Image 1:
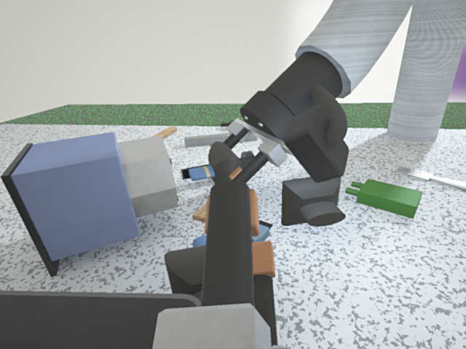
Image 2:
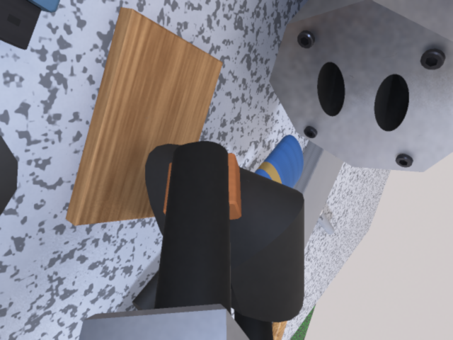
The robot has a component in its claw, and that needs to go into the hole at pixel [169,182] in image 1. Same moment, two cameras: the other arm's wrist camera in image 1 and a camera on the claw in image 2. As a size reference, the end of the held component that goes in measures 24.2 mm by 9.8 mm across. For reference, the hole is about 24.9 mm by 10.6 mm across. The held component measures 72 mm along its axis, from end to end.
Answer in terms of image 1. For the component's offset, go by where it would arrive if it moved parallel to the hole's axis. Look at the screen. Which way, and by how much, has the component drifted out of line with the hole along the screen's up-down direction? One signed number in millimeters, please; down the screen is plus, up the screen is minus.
-2 mm
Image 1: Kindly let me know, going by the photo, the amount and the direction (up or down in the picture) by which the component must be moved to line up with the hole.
Down, 2 mm
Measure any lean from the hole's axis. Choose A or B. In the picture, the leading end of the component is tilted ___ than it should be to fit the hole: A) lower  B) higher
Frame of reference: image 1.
B
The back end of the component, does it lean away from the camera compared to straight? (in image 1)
No
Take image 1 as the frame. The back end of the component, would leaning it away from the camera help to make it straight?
Yes
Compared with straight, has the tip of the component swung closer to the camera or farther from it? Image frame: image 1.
farther
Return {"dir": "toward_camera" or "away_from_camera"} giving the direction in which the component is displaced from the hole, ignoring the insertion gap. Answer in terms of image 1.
{"dir": "away_from_camera"}
